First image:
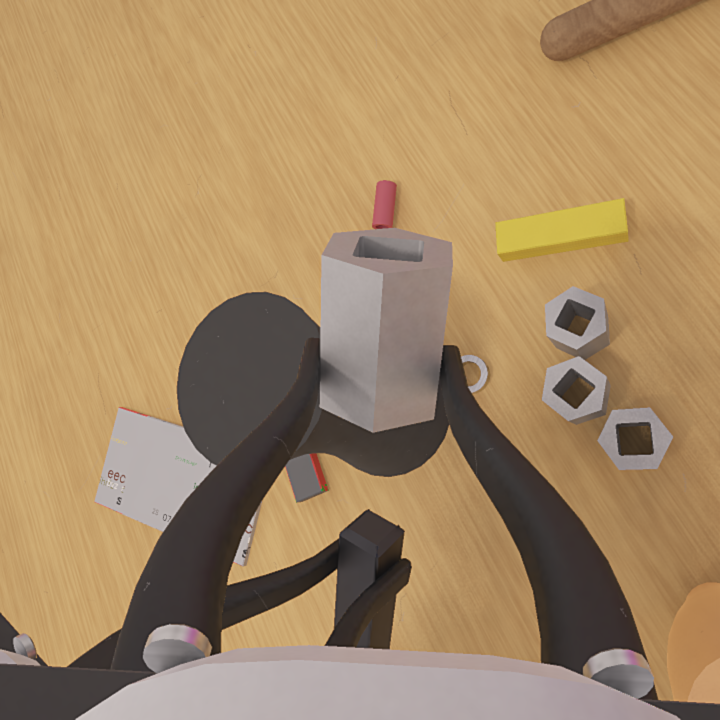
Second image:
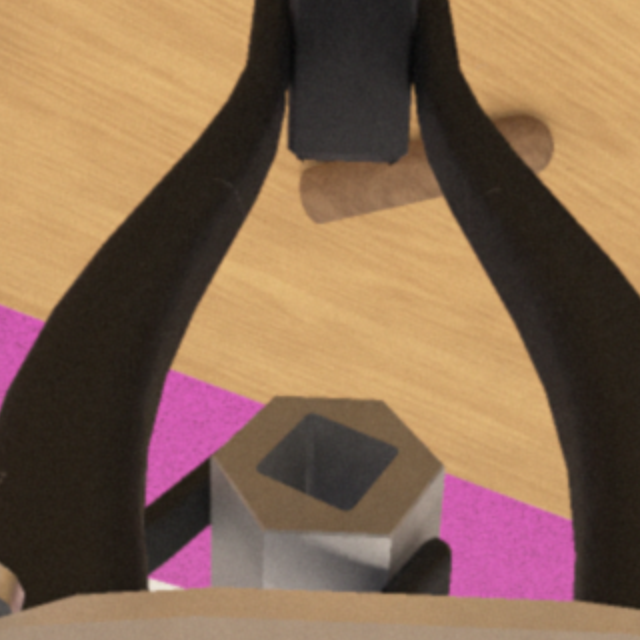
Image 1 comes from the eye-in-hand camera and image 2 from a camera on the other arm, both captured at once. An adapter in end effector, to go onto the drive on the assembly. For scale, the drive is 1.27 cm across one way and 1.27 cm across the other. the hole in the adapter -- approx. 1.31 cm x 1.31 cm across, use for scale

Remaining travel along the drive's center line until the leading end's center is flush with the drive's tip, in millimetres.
40.7 mm
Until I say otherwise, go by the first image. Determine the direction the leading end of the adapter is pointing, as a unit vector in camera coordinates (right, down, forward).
[-0.04, 0.87, 0.49]
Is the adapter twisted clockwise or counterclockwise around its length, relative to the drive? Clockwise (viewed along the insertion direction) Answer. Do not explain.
Counterclockwise
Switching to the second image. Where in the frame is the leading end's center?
[328, 459]
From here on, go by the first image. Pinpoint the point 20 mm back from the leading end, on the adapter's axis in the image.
[385, 314]
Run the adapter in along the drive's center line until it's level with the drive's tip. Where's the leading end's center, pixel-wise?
[367, 534]
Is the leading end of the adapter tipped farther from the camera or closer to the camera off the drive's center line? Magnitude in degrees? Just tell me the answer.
1° farther
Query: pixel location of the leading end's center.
[379, 396]
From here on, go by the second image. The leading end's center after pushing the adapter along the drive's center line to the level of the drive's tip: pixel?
[342, 155]
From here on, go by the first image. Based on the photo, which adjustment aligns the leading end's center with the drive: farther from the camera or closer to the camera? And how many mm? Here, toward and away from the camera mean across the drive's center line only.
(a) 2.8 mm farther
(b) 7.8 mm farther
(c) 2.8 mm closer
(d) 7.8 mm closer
a
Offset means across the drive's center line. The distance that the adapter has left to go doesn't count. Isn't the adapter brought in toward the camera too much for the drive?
Yes
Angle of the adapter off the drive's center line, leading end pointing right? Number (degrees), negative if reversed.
1
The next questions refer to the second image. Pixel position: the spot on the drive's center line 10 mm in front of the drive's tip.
[342, 222]
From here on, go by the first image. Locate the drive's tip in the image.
[372, 526]
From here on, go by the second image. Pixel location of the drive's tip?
[346, 142]
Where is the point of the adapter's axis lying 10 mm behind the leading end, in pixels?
[325, 526]
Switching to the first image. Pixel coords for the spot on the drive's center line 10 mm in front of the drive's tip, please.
[375, 496]
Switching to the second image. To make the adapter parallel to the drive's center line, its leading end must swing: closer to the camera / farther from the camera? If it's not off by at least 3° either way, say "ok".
ok
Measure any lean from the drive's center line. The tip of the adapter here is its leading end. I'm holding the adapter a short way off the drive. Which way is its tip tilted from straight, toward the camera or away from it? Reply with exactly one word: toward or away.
away
